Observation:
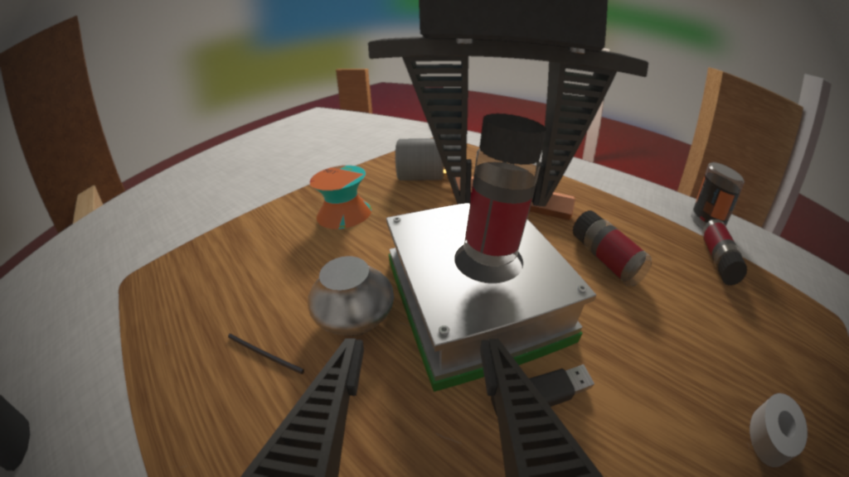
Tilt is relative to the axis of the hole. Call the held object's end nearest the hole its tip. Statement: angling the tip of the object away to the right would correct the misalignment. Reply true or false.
true
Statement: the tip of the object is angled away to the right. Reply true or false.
false
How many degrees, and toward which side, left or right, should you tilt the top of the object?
5 degrees, left
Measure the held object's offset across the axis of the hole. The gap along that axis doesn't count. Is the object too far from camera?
No
